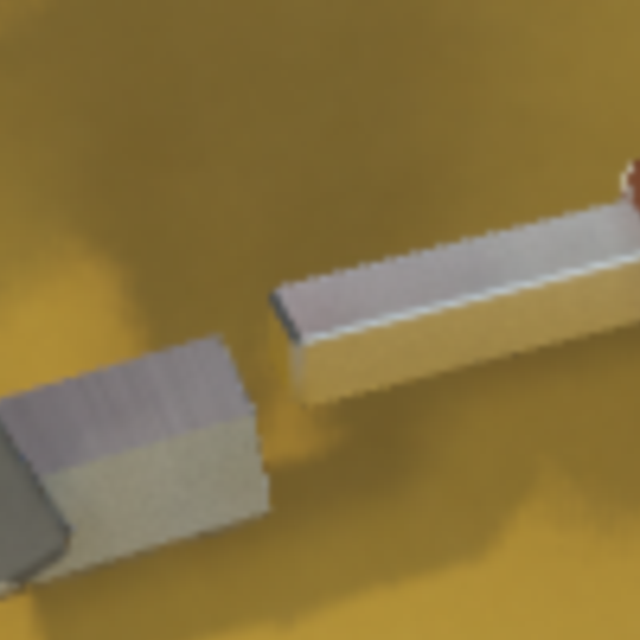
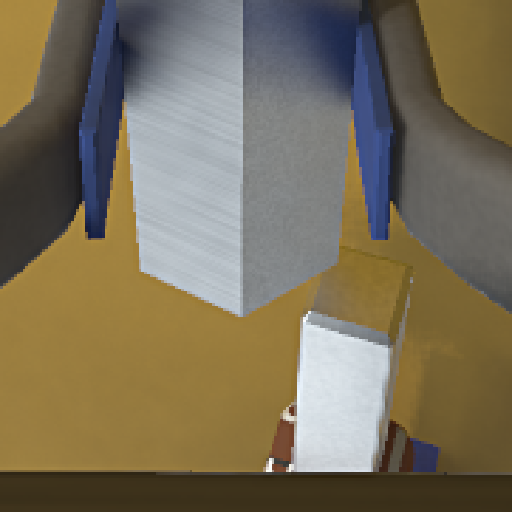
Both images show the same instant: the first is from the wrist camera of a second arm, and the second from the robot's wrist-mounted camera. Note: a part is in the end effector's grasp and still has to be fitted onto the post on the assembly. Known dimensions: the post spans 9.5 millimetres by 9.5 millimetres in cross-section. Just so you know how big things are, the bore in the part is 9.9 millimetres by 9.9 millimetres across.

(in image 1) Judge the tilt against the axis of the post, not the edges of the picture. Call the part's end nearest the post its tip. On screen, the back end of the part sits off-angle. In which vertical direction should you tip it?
Up

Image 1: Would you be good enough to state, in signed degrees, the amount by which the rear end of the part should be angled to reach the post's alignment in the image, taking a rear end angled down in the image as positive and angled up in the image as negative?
-2.1°

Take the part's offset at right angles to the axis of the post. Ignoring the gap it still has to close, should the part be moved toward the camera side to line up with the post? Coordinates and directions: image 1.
No

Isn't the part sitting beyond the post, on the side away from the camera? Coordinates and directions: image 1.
No

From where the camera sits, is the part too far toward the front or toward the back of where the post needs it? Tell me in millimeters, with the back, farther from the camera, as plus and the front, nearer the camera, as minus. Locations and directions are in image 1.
-10.1 mm

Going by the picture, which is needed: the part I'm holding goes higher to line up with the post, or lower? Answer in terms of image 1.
higher

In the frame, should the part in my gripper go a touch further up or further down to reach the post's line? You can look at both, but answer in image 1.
up

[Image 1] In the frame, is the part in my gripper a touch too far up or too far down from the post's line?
down
